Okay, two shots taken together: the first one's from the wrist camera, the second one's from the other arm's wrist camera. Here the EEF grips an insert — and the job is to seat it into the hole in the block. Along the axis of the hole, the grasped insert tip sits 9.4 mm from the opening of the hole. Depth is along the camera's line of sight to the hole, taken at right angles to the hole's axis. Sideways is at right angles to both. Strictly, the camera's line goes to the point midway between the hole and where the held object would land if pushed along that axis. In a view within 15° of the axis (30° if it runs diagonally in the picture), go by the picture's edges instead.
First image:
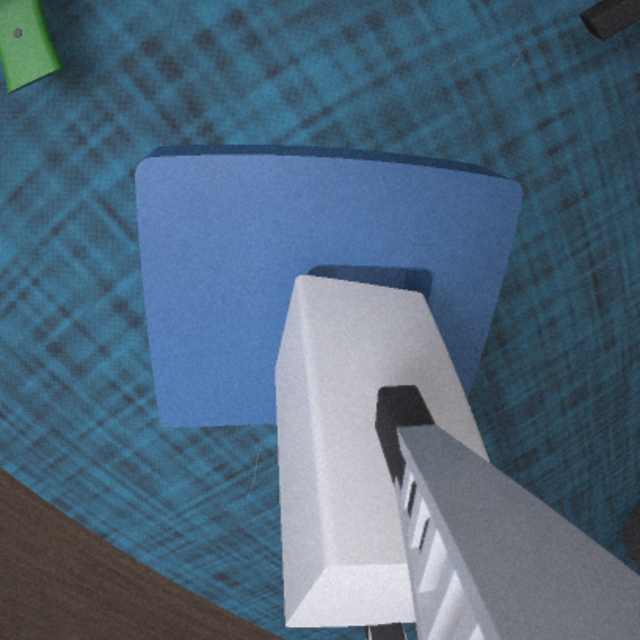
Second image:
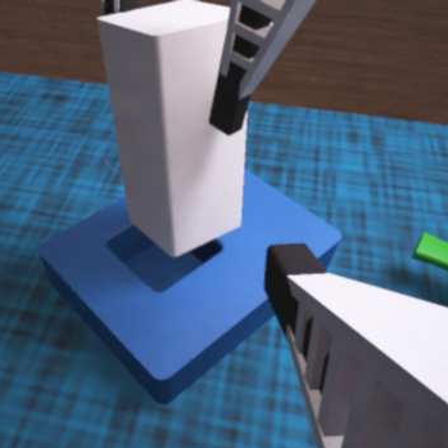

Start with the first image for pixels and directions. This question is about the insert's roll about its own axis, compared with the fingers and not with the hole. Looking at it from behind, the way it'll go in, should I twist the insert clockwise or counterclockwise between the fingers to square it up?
counterclockwise
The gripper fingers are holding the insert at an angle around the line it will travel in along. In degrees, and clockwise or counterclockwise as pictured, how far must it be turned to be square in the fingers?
12 degrees, counterclockwise
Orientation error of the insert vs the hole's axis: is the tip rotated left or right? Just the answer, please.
Right
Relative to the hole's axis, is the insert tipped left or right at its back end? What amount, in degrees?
Left, 9 deg
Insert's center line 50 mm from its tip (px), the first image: [378, 498]
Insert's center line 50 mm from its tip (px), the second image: [176, 93]
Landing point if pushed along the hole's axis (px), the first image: [338, 319]
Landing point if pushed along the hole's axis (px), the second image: [183, 238]
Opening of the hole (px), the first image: [367, 327]
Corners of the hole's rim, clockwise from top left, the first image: [310, 268], [436, 271], [412, 377], [300, 381]
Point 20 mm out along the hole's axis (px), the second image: [162, 208]
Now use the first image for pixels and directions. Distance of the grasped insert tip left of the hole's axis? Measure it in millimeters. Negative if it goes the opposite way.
6.1
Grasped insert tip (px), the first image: [346, 335]
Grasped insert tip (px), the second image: [183, 222]
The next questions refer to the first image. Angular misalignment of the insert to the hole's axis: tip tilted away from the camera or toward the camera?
Toward
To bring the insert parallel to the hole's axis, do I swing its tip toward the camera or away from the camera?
Away
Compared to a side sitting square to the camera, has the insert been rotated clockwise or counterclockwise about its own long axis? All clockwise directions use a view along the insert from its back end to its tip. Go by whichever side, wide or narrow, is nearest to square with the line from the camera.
Clockwise
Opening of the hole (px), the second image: [163, 244]
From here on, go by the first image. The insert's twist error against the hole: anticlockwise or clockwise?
The twist error is clockwise.
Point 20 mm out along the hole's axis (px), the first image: [387, 365]
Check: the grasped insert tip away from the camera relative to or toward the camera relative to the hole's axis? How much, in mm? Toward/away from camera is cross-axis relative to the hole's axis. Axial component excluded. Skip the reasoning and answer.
Toward, 7.2 mm
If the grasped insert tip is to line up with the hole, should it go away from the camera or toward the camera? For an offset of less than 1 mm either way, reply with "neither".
Away
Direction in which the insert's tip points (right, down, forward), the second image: [0.06, 0.71, 0.70]
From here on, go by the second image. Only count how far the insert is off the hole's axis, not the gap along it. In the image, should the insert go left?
Yes
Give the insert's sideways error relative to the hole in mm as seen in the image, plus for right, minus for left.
+8.7 mm
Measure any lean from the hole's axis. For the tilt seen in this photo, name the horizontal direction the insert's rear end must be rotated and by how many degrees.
Right, 3°
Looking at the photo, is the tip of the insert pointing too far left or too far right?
It's pointing too far right.
